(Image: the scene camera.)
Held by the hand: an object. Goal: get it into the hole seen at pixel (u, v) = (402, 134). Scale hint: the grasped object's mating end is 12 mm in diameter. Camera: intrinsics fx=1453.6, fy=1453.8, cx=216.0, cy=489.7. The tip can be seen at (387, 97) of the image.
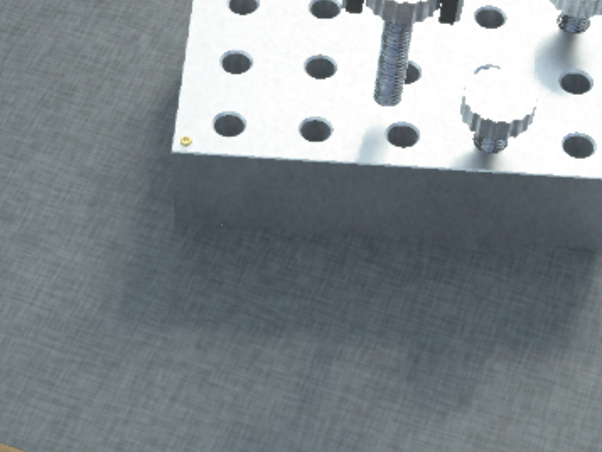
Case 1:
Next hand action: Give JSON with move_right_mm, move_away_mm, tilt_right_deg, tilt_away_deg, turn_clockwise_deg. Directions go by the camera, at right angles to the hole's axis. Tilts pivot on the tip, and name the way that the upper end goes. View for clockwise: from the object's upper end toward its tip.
{"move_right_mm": 8.2, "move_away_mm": -10.4, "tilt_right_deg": -1, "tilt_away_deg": -2, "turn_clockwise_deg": 0}

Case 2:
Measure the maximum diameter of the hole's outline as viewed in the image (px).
31 px

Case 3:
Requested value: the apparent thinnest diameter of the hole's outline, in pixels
23 px

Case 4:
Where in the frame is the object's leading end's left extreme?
(372, 95)

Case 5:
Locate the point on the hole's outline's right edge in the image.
(418, 136)

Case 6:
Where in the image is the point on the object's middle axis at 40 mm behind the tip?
(399, 18)

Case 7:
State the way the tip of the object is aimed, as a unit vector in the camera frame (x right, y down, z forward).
[-0.01, 0.52, 0.86]

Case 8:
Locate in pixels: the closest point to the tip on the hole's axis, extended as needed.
(405, 119)

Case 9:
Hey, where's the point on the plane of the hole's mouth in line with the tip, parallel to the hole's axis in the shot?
(385, 113)
